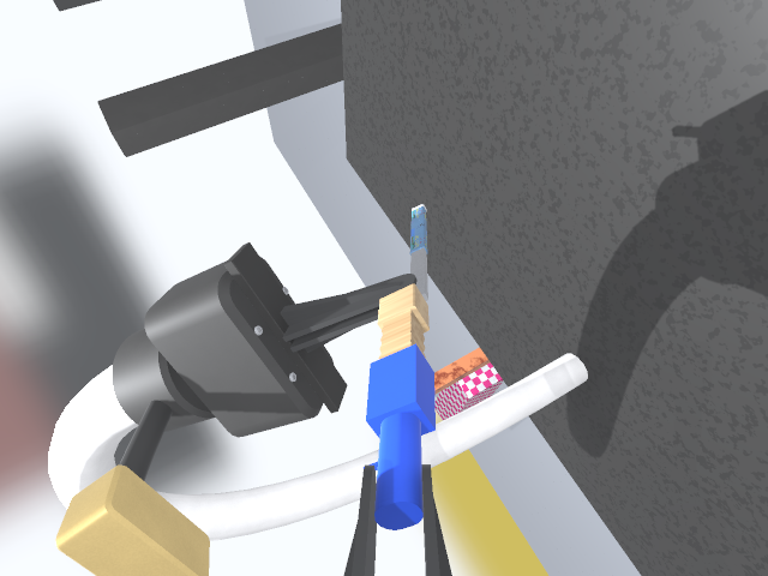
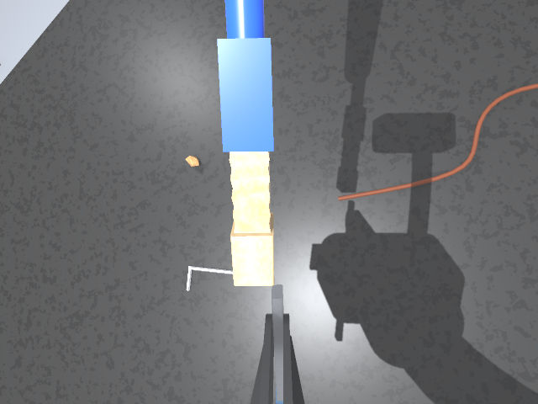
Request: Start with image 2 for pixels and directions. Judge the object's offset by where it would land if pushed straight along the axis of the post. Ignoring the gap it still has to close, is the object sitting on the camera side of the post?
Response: Yes
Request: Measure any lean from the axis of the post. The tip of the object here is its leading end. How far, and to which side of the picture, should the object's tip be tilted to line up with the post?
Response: 2° to the right
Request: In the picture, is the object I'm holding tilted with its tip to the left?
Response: Yes
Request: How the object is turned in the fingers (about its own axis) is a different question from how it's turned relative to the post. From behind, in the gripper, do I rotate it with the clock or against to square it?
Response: with
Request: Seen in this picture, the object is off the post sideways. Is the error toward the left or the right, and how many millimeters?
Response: Toward the left, 8 mm
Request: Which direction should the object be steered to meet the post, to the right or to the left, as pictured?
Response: It should be steered to the right.
